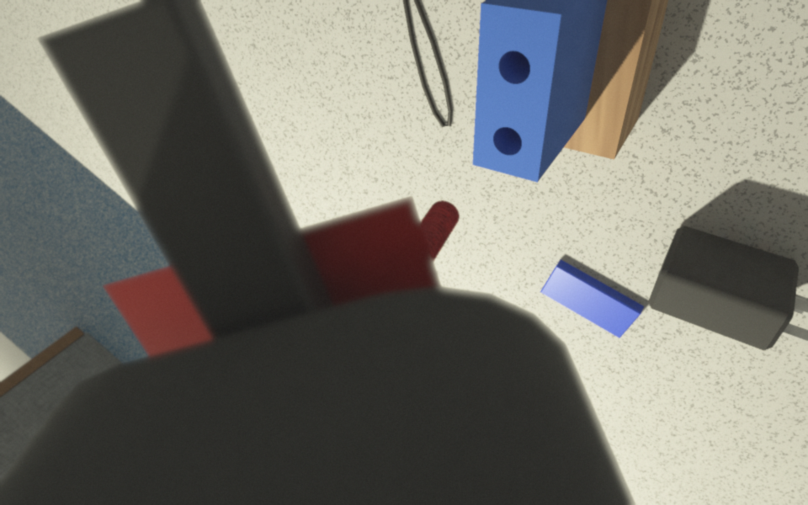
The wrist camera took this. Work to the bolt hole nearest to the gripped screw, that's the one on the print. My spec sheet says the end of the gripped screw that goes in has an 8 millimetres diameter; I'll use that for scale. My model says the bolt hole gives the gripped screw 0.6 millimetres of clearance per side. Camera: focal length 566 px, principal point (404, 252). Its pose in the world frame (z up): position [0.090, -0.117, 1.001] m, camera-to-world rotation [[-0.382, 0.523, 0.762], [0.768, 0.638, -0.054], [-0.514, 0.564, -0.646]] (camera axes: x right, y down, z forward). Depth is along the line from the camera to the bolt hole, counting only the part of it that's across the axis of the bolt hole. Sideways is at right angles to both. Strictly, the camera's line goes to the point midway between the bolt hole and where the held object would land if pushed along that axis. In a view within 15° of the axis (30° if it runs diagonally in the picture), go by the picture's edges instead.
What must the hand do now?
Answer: Tilt the gripped screw's back end 5 degrees left and 9 degrees away from the camera, pivoting on its tip. Move the gripped screw 0.6 mm left and 0.6 mm away from the camera. Then push it straight in.
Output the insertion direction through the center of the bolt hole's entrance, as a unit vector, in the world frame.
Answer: [0.00, 0.00, -1.00]
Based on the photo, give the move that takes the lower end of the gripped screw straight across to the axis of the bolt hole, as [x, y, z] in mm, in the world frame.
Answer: [0.6, -0.6, 0.0]
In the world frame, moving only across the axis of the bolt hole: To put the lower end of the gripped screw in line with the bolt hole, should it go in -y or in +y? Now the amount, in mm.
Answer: -y, 0.6 mm
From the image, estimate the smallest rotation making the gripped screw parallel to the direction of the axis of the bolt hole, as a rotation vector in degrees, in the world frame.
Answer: [5, 8, 0]
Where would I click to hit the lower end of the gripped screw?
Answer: (445, 213)
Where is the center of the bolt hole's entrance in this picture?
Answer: (507, 141)
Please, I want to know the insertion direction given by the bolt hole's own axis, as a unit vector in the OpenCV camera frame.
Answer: [0.51, -0.56, 0.65]
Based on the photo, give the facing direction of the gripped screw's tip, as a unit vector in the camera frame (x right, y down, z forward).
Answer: [0.38, -0.54, 0.75]
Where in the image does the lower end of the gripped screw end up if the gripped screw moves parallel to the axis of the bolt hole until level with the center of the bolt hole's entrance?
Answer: (509, 141)
